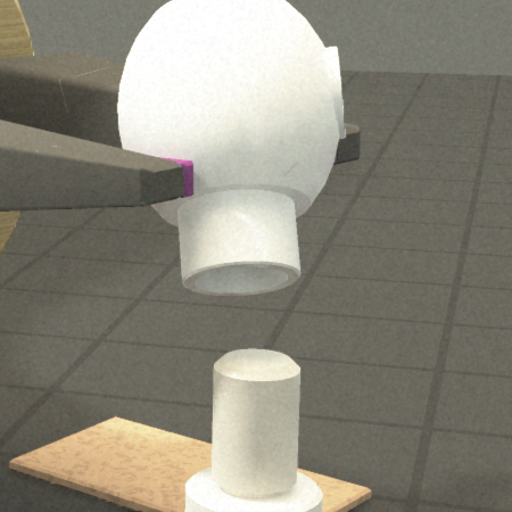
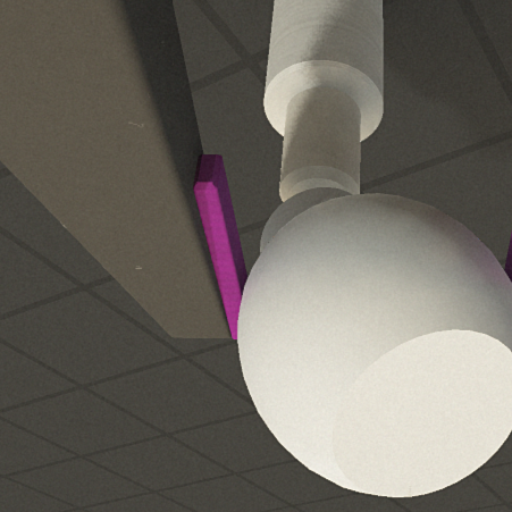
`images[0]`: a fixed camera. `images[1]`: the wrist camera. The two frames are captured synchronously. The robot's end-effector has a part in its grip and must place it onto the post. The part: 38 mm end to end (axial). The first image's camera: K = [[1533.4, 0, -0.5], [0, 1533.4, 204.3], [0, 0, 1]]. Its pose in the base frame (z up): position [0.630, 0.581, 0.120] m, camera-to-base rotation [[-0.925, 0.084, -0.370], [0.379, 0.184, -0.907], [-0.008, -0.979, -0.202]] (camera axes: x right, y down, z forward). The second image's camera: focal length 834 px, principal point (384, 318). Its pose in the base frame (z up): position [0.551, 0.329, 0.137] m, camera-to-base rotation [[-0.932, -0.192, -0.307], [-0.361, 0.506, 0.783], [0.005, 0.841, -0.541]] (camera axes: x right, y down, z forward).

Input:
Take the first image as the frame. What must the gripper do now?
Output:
Tilt the part's back end 5.8° to the right and 30.4° toward the viewer, pivoting on its leading end. Shift the part 0.0023 m to the right and 0.0023 m toward the viewer. Then push it straight on.
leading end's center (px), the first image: (241, 280)
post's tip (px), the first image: (257, 358)
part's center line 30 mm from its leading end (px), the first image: (224, 71)
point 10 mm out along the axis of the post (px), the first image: (259, 285)
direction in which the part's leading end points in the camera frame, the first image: [0.02, 0.94, -0.33]
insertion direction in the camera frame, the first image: [0.01, 0.98, 0.20]
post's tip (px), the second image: (319, 199)
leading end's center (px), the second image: (318, 241)
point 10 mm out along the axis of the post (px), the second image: (316, 257)
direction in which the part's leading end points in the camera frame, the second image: [-0.35, -0.51, 0.79]
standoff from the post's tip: 0.0099 m
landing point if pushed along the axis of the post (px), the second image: (320, 184)
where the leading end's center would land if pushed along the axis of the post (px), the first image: (239, 353)
